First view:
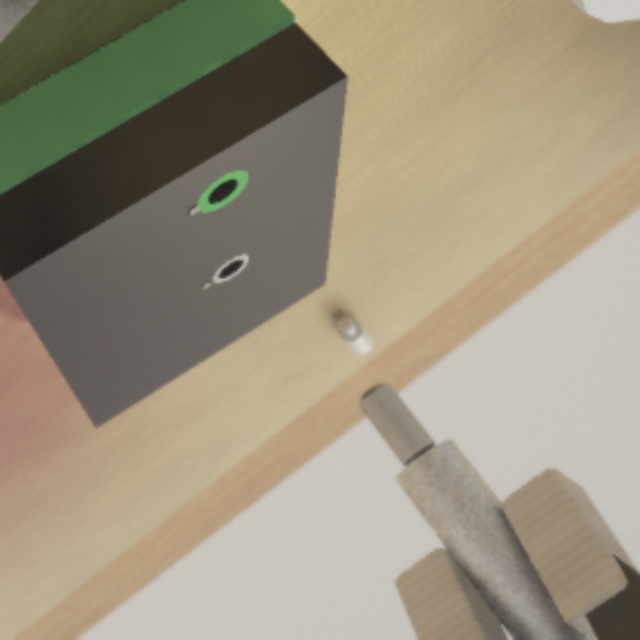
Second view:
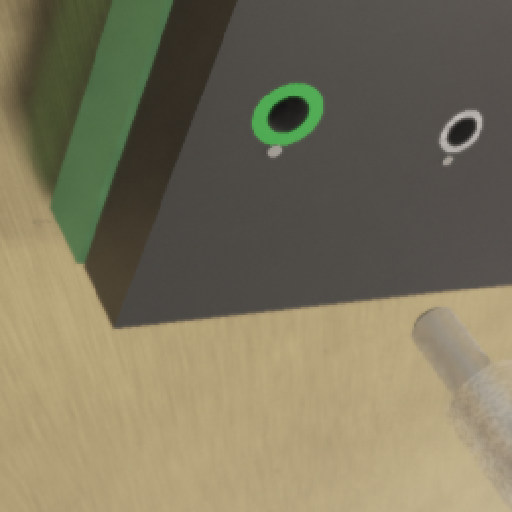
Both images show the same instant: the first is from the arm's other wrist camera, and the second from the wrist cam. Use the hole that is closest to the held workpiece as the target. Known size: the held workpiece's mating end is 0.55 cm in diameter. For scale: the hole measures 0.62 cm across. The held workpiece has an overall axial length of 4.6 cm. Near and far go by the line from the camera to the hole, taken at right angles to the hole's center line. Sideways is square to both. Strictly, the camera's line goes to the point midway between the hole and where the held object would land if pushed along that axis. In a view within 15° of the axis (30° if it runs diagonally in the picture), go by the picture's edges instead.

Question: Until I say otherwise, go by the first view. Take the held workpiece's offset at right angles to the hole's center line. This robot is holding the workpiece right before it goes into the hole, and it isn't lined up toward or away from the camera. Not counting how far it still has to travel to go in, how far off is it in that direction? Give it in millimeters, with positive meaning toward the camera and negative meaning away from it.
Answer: +1.7 mm

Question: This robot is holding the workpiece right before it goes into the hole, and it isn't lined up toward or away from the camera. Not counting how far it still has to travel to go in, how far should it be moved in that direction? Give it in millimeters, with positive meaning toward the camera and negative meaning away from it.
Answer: -1.7 mm

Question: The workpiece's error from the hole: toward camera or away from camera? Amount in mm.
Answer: Toward camera, 1.7 mm.
